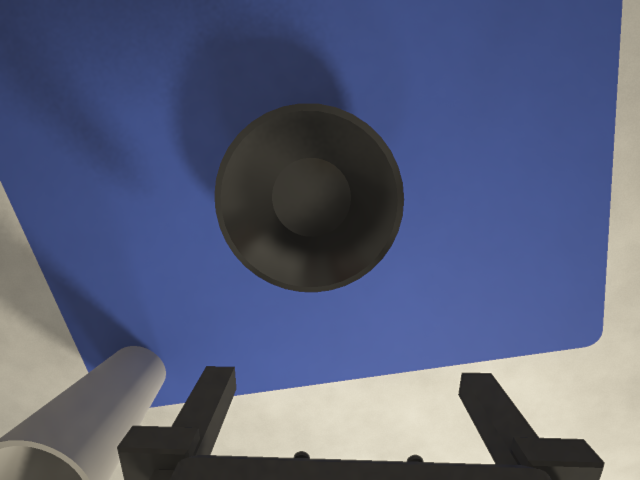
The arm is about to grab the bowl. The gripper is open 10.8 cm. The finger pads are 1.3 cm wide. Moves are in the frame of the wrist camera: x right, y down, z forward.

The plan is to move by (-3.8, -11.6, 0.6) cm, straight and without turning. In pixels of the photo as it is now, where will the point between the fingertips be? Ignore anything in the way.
(270, 144)

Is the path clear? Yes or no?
Yes

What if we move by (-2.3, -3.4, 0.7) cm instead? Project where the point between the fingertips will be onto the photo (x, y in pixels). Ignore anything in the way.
(301, 306)

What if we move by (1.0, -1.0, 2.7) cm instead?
(359, 339)
